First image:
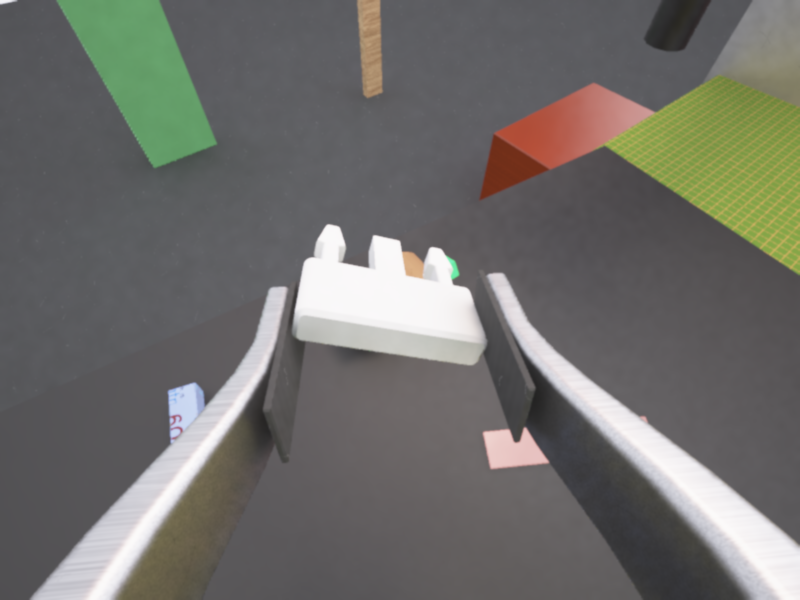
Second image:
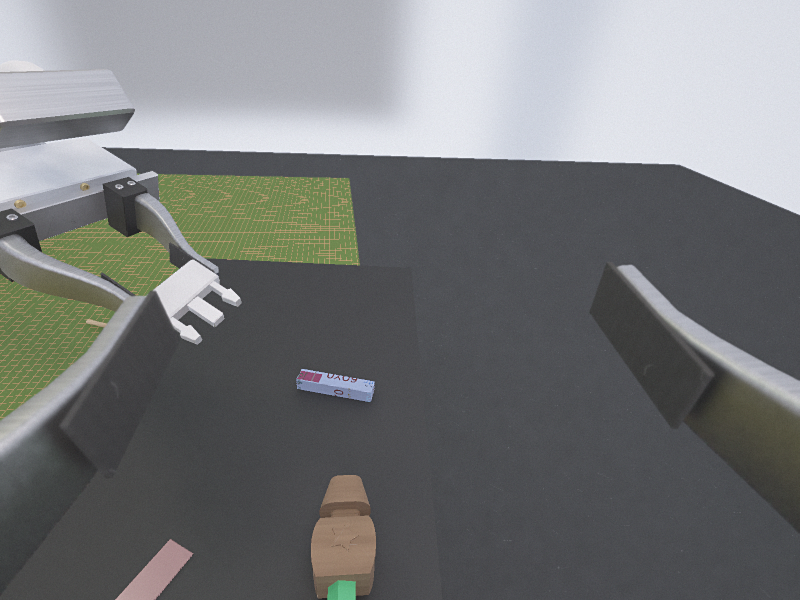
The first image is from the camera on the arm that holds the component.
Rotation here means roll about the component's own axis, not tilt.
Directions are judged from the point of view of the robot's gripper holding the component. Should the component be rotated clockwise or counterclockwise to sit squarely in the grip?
Counterclockwise
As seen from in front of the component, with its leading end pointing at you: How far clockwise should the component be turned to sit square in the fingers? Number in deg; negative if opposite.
17
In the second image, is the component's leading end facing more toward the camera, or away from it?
Toward
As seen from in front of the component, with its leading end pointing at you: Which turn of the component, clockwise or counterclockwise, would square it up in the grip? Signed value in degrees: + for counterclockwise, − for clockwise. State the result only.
-17
